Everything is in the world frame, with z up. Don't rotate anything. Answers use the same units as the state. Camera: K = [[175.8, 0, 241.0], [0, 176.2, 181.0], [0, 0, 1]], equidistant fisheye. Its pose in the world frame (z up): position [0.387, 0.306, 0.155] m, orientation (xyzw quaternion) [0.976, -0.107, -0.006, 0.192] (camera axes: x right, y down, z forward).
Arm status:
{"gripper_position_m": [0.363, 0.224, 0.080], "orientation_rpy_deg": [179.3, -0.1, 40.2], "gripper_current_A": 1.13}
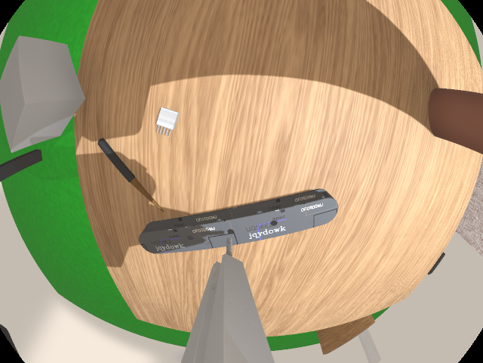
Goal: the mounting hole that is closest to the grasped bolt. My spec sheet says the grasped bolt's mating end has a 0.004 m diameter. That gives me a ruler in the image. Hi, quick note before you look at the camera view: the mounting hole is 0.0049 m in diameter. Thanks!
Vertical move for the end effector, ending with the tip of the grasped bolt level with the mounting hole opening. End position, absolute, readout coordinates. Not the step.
[0.363, 0.224, 0.071]
